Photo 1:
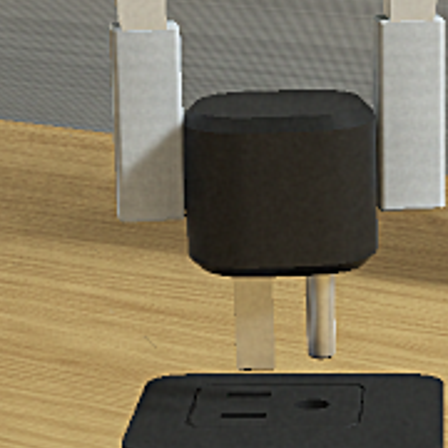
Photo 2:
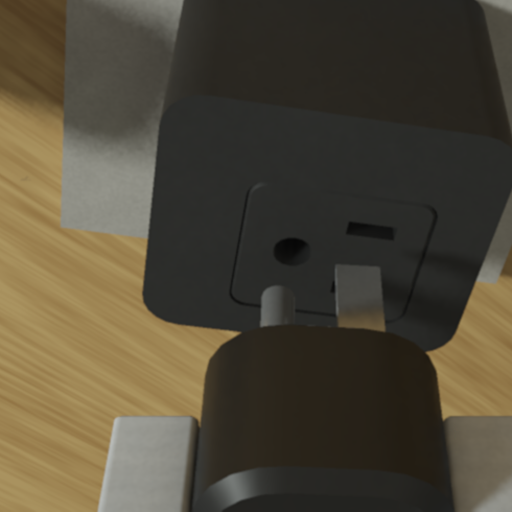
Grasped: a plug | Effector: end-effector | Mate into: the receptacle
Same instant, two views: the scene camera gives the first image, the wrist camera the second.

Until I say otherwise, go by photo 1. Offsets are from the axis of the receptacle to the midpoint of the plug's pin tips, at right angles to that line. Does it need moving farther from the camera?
No.

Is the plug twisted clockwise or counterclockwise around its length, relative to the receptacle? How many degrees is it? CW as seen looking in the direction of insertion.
5 degrees counterclockwise

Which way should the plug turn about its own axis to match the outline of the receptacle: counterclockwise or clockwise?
clockwise

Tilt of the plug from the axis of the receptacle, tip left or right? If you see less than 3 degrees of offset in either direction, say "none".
none

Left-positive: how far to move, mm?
2 mm

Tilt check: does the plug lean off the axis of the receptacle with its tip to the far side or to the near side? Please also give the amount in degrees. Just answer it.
2 degrees to the far side
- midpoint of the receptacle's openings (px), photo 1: (276, 404)
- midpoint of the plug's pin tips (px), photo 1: (286, 357)
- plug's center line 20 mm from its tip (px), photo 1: (282, 239)
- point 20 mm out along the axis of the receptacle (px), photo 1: (274, 287)
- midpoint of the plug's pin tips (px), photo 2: (318, 297)
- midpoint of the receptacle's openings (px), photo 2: (330, 256)
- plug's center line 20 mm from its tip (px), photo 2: (319, 403)
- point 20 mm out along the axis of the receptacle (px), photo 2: (331, 357)
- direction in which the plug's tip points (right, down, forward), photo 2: [-0.01, -0.63, 0.77]
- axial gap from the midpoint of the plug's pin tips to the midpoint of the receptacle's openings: 8 mm
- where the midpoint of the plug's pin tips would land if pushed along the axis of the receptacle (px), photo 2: (318, 259)
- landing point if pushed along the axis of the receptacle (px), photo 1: (287, 402)

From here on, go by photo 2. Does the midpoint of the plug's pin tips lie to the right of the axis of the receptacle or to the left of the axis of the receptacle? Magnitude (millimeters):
2 mm left

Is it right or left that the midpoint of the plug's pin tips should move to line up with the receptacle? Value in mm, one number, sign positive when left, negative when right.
-2
